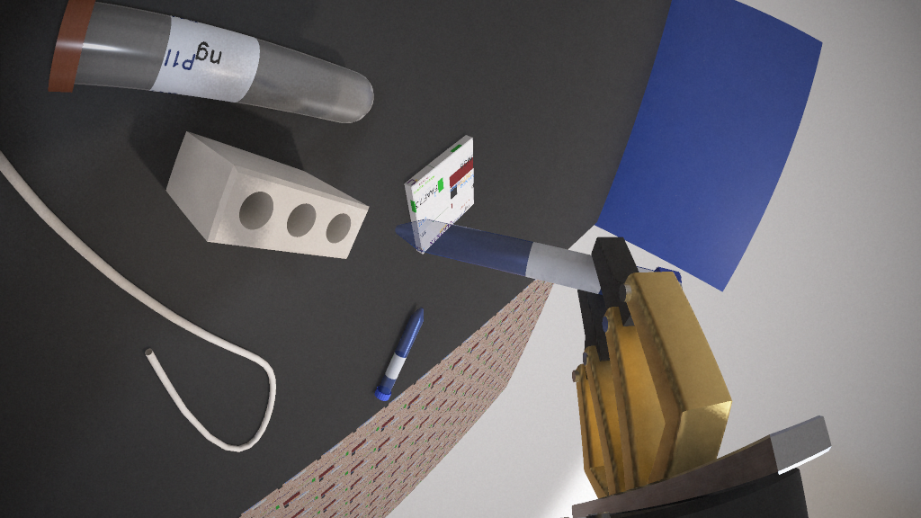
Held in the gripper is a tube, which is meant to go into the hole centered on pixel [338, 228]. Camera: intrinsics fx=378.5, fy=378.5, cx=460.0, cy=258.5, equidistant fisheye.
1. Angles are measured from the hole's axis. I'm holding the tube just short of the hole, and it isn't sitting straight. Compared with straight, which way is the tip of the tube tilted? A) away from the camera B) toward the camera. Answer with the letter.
B
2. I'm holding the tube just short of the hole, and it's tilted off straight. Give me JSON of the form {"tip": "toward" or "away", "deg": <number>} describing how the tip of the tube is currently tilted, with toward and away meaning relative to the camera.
{"tip": "toward", "deg": 6}
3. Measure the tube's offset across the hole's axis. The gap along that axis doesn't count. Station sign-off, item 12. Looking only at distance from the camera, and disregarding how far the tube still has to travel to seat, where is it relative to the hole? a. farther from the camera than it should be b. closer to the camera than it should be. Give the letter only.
a
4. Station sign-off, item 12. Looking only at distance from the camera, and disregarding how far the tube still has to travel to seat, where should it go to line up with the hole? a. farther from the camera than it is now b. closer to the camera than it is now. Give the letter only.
b
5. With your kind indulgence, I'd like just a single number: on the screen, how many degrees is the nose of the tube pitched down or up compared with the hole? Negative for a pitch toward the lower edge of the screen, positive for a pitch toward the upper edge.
-15°
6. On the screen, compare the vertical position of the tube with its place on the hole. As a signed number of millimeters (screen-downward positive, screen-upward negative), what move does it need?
+11.2 mm
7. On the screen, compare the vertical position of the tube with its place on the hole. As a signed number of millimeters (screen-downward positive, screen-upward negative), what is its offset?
-11.2 mm
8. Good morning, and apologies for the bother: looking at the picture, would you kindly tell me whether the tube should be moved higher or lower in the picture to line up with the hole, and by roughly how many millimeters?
Lower, by 11.2 mm
